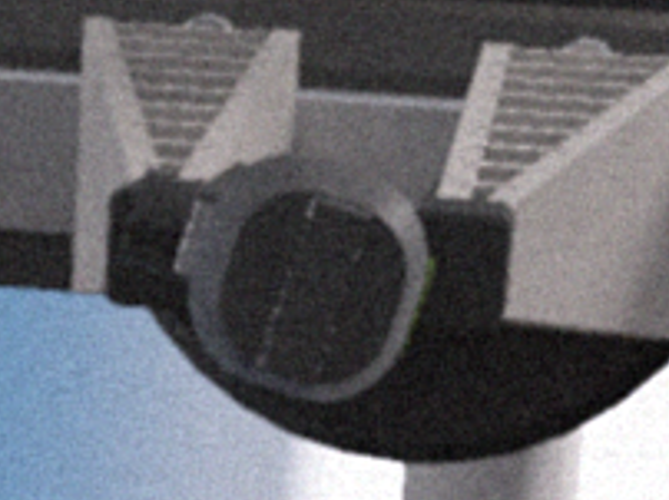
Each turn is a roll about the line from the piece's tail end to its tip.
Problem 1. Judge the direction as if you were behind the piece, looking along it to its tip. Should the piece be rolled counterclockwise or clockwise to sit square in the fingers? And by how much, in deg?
clockwise, 14°

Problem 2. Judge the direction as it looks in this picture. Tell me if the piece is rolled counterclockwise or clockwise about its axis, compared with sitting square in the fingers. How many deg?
clockwise, 14°

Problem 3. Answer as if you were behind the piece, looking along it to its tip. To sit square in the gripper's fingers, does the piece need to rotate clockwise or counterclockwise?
clockwise
